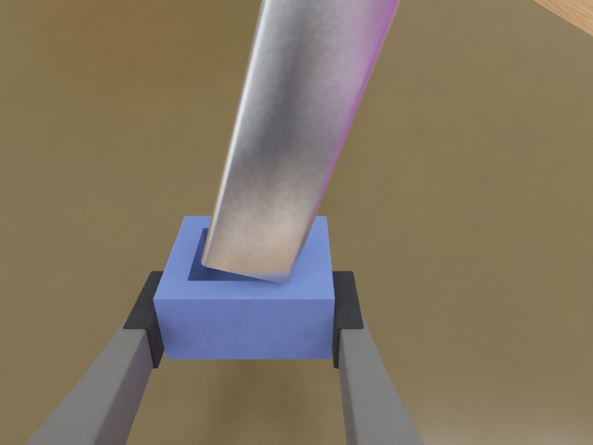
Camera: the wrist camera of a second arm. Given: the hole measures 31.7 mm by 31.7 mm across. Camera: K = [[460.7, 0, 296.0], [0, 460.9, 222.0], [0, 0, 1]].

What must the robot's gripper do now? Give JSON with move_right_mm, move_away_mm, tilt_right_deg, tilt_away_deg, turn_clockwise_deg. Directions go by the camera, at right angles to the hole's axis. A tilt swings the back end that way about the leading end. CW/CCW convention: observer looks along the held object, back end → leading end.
{"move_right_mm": -3.9, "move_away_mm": 4.0, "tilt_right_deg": -16, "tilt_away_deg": 5, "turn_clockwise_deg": 0}
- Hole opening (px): (239, 252)
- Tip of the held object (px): (249, 246)
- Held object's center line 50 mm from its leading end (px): (289, 117)
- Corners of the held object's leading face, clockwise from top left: (214, 212), (291, 231), (290, 285), (199, 265)
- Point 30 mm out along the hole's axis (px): (233, 178)
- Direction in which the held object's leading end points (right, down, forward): [-0.29, 0.78, 0.56]
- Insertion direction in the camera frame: [0.00, 0.84, 0.55]
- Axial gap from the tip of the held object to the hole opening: 5.0 mm
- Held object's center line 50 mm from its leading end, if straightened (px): (240, 107)
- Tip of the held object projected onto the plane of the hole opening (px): (250, 258)
